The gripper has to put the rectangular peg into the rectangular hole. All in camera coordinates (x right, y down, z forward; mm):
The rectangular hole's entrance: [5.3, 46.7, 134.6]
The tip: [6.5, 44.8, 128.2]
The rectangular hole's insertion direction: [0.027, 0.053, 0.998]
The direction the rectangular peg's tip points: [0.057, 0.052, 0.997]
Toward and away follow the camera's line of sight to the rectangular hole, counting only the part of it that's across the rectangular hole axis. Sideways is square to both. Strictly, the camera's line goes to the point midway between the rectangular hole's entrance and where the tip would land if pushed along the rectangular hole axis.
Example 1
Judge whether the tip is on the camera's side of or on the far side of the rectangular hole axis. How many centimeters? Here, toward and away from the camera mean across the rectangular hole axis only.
camera's side, 0.15 cm

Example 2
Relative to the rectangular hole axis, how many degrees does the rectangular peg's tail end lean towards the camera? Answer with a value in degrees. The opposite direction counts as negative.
0.1

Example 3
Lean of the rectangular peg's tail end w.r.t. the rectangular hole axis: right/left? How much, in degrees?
left, 1.7°

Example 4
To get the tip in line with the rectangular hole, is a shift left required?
yes
